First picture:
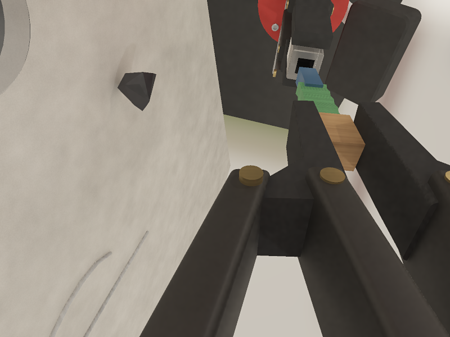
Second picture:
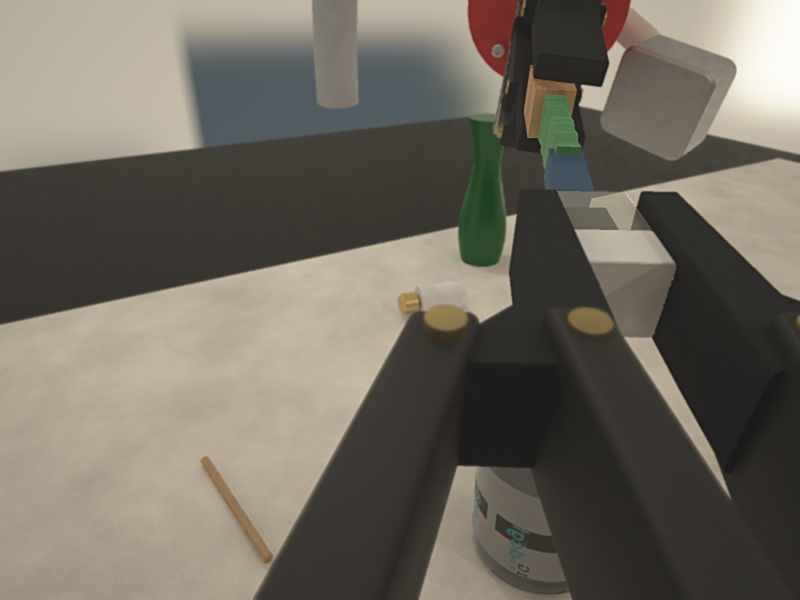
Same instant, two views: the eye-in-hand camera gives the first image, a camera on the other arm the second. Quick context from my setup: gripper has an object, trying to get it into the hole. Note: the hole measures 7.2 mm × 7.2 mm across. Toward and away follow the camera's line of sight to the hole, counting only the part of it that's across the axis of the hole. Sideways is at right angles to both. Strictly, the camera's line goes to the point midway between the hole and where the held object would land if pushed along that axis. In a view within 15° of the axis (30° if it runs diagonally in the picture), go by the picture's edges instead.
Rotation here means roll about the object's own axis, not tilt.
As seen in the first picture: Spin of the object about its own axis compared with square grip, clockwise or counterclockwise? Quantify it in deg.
Clockwise, 4 degrees
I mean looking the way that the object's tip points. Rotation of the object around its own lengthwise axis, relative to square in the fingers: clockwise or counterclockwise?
Clockwise
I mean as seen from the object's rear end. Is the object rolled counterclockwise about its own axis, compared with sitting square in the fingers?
No
